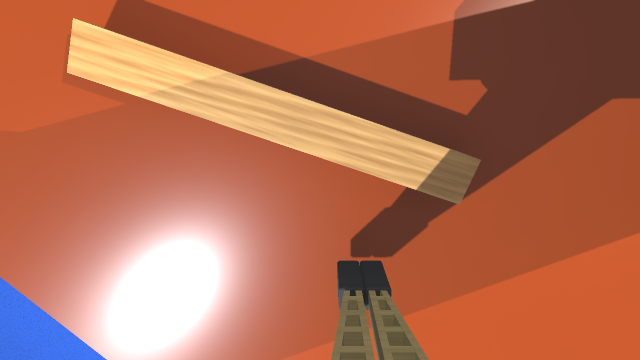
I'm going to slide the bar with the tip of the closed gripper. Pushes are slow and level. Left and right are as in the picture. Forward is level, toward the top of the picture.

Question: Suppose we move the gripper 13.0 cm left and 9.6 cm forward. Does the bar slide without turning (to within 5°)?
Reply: Yes

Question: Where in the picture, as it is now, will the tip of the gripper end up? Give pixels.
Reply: (30, 45)

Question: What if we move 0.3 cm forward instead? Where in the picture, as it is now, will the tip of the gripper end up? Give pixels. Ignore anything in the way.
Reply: (359, 264)
